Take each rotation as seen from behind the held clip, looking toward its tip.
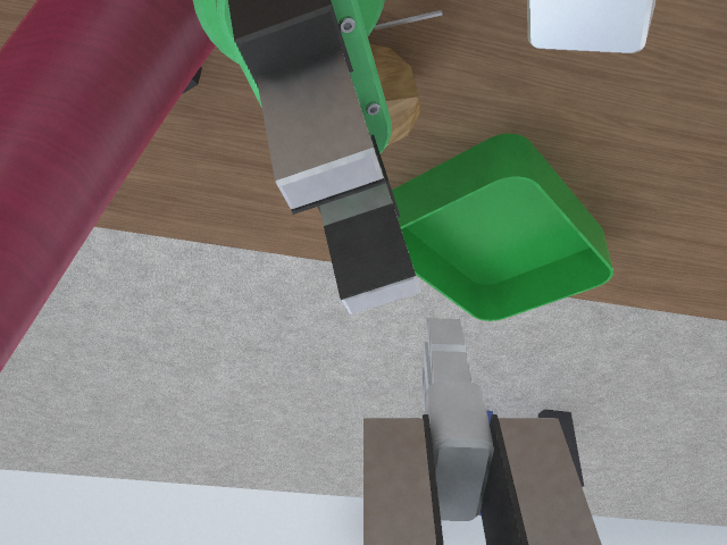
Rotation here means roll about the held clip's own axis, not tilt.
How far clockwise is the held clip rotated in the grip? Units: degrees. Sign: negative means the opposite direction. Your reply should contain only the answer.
2
